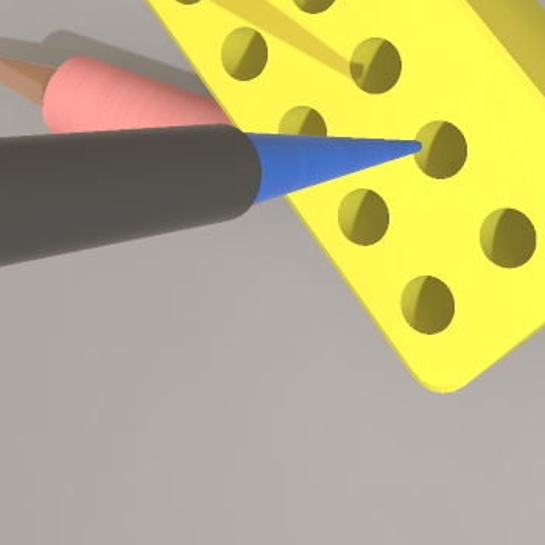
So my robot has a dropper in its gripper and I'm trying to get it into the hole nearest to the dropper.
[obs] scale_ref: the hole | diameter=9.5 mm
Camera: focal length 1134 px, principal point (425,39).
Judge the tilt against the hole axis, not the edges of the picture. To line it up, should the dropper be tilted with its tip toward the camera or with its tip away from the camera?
Tilt it 2.4° with its tip away from the camera.
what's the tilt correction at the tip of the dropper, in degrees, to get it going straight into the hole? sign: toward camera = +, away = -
-2.4°
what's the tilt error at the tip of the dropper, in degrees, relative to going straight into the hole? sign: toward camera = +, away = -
+2.4°
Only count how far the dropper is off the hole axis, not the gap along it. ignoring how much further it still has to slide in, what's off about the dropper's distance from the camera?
it's too close
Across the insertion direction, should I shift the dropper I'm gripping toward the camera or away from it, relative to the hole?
I should shift it away from the camera.
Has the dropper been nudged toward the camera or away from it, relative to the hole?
Toward it
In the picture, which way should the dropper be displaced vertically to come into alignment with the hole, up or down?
Down
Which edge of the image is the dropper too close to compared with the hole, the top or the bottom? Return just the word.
top
